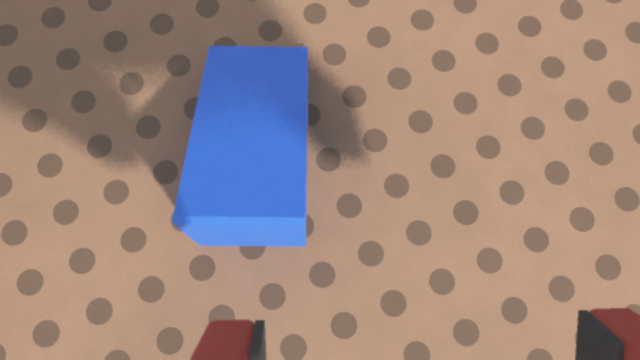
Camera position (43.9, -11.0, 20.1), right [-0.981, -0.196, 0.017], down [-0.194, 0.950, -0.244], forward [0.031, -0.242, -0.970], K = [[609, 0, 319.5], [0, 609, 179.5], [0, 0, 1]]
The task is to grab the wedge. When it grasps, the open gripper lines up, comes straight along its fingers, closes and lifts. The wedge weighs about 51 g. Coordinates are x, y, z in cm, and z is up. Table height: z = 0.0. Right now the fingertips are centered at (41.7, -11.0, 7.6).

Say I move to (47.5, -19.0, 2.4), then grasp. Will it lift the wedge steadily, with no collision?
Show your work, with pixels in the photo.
Open fingertips: (153, 55) and (347, 51)
Their height above the table: 2.4 cm
Way in: clear.
Between the pads: nothing. They close 0.5 cm to the side of it.
Answer: No
